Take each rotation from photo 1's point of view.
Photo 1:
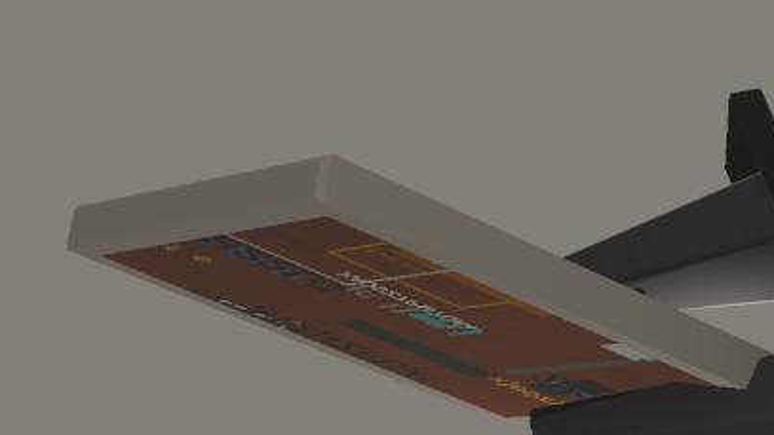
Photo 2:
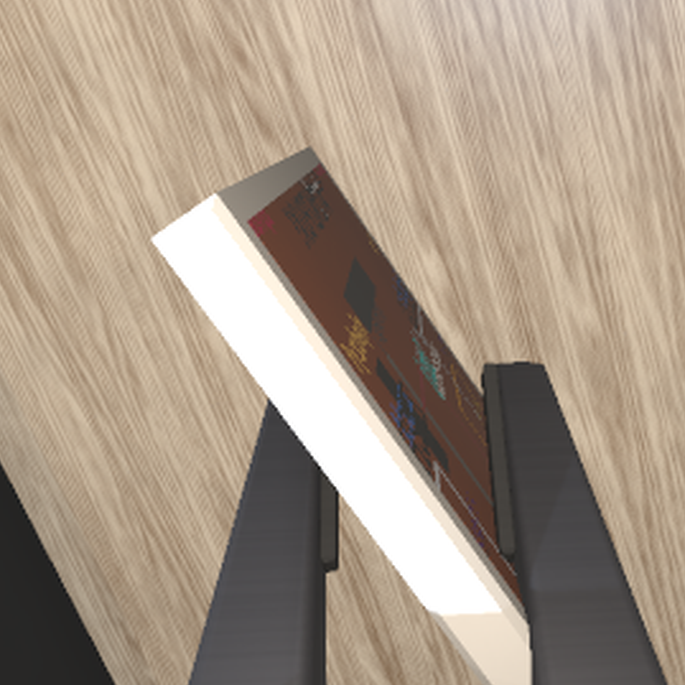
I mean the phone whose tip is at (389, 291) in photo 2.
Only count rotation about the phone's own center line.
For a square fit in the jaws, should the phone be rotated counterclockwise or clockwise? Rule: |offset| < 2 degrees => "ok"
counterclockwise
